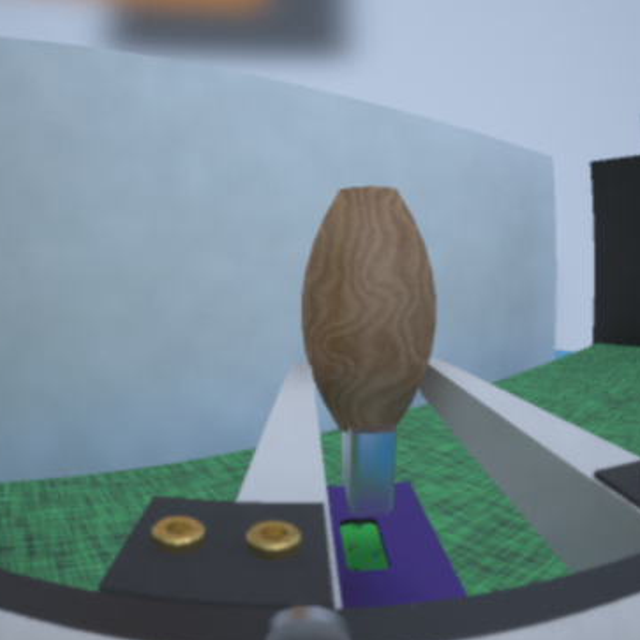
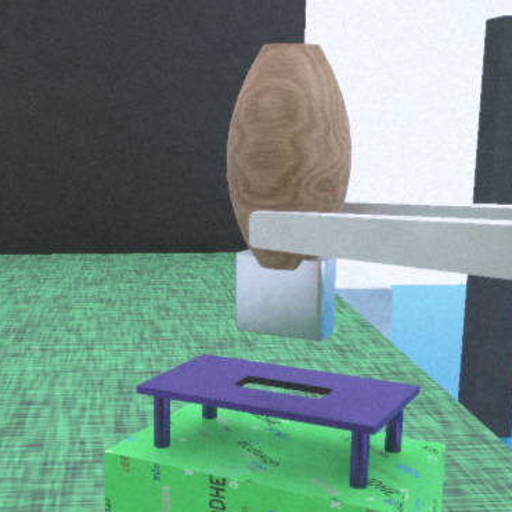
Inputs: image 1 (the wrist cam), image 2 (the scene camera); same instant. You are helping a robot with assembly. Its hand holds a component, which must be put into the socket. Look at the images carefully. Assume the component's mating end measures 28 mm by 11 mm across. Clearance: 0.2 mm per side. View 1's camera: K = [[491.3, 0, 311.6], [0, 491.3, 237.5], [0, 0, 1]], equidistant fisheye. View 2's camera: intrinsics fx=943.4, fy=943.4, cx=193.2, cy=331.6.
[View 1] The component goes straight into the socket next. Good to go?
Yes. It's lined up and straight, so push it straight in.
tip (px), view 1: (365, 491)
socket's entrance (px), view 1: (363, 542)
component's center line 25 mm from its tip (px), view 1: (367, 406)
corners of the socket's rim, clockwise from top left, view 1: (339, 519), (376, 517), (391, 568), (347, 571)
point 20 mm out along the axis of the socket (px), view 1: (365, 481)
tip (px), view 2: (283, 332)
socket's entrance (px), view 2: (282, 386)
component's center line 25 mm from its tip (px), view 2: (286, 247)
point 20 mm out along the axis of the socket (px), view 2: (284, 321)
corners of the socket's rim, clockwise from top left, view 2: (231, 384), (248, 375), (335, 389), (320, 399)
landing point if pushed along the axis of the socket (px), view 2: (282, 386)
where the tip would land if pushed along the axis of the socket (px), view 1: (363, 541)

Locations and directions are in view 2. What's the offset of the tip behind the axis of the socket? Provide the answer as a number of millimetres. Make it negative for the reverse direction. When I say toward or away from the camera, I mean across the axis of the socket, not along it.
0.1
